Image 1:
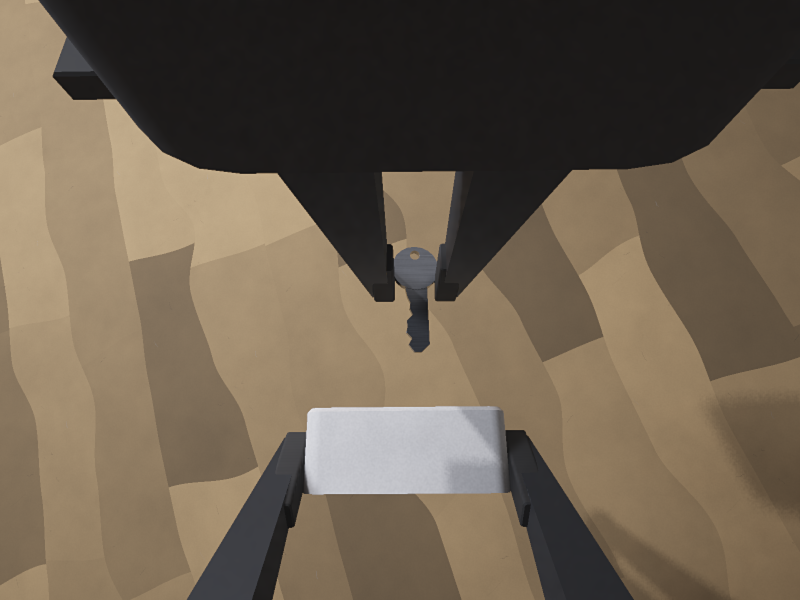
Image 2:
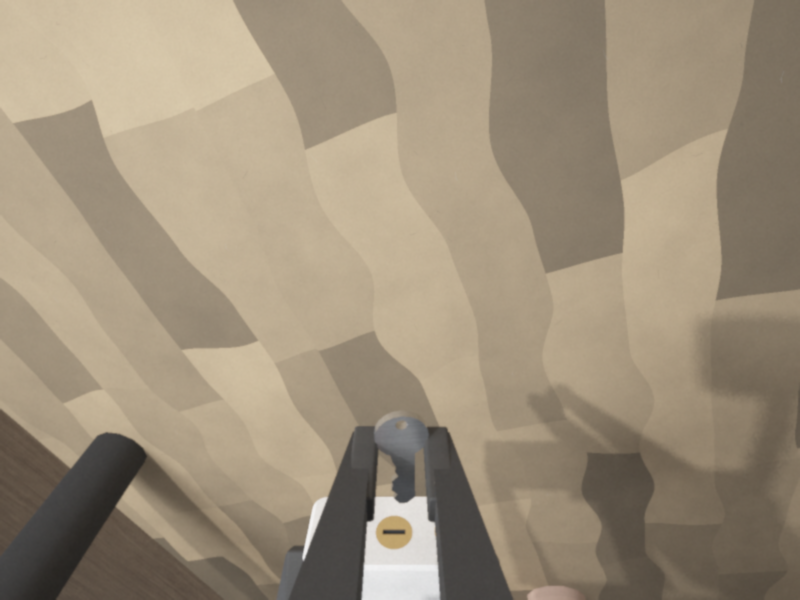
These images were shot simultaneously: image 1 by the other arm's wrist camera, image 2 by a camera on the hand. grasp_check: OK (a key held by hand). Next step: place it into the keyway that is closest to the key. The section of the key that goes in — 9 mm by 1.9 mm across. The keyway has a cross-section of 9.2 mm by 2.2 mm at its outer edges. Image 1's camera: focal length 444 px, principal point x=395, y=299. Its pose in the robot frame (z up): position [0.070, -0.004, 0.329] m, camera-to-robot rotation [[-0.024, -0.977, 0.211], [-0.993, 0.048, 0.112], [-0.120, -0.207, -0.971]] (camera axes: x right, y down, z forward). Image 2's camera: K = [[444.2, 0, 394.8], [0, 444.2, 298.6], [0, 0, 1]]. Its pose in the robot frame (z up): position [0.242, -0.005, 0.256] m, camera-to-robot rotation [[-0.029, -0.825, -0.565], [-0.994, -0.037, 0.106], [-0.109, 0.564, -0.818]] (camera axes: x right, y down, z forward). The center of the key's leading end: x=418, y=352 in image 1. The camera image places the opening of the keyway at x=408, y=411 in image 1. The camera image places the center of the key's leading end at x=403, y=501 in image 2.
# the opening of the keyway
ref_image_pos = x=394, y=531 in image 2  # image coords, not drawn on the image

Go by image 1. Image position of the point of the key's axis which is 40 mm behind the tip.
x=414, y=255

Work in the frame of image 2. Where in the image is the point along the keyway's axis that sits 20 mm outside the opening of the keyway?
x=393, y=497

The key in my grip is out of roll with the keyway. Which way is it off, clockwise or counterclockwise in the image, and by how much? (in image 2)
Counterclockwise, by 5.6°.

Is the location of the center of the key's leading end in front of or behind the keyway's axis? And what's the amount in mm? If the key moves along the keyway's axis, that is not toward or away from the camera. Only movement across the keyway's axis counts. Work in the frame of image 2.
In front, 2.7 mm

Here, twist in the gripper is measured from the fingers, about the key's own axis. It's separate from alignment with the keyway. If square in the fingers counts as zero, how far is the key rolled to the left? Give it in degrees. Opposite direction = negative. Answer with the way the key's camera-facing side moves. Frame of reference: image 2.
-5.6

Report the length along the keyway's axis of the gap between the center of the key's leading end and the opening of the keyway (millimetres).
21.2 mm

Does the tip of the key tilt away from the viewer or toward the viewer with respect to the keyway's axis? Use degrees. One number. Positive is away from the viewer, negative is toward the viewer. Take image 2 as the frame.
+1.2

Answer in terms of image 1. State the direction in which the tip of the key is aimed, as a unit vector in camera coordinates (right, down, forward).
[0.02, 0.95, -0.32]

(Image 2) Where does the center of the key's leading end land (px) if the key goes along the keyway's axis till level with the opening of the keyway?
x=403, y=538

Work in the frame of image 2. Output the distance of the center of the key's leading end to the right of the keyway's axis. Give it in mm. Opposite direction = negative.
+3.7

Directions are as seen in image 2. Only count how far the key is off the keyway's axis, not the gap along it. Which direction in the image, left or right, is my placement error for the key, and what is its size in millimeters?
Right, 3.7 mm

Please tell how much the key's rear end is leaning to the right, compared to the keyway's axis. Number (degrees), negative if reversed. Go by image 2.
-0.8

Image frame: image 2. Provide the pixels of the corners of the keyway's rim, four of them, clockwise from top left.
x=382, y=529, x=405, y=529, x=405, y=534, x=382, y=534

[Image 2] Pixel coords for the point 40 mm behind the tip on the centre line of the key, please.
x=400, y=420

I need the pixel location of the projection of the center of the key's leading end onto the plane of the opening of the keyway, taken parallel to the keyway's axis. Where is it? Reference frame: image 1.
x=419, y=410

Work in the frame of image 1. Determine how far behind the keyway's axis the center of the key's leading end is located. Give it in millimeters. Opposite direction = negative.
-2.6

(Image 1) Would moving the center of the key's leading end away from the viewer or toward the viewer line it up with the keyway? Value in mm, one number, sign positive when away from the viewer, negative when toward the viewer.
+2.6
